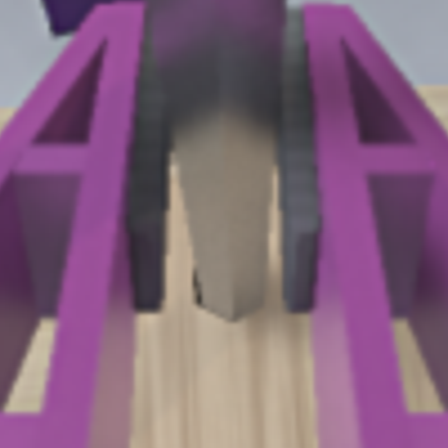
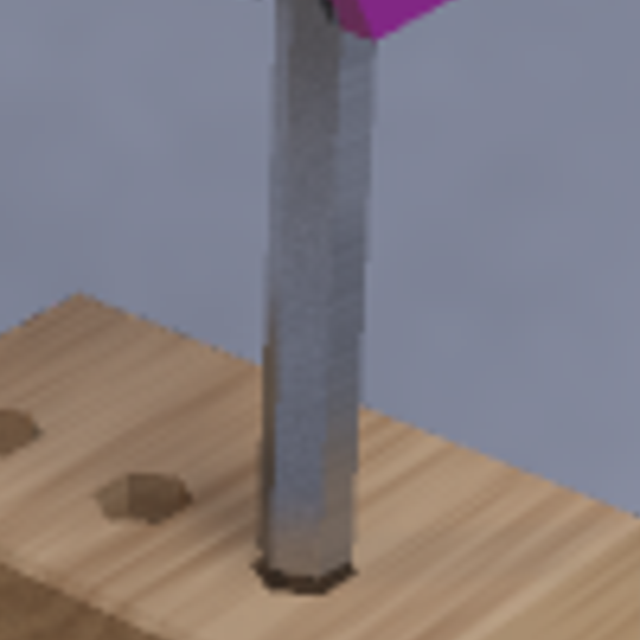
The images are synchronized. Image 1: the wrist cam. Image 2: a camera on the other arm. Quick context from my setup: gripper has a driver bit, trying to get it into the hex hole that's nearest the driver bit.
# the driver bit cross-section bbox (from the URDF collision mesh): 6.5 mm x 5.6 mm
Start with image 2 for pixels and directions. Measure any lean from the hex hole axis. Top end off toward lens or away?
away

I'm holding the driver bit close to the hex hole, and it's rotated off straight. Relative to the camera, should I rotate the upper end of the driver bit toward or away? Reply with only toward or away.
toward

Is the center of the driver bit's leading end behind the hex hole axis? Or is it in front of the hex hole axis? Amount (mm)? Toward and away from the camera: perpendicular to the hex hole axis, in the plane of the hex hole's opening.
Behind, 0.9 mm

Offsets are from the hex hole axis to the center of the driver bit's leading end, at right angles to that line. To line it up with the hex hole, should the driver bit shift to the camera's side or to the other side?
the camera's side
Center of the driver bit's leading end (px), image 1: x=233, y=289
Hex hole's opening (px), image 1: x=227, y=283
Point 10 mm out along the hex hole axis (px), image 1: x=227, y=250
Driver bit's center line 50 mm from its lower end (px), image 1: x=222, y=72
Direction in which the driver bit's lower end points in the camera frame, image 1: [0.02, 0.35, 0.94]
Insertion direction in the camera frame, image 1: [0.00, 0.40, 0.92]
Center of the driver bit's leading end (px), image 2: x=304, y=557
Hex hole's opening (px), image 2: x=304, y=568
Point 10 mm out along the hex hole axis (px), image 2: x=301, y=437
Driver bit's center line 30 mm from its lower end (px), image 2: x=321, y=144
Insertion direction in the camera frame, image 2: [0.01, 0.91, 0.42]
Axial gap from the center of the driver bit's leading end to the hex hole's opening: 0.3 mm
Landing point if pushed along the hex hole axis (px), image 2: x=304, y=561
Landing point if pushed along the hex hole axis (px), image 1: x=233, y=290

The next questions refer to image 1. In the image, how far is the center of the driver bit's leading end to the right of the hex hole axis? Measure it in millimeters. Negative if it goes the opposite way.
0.6

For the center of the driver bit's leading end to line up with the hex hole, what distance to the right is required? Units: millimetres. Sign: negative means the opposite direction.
-0.6
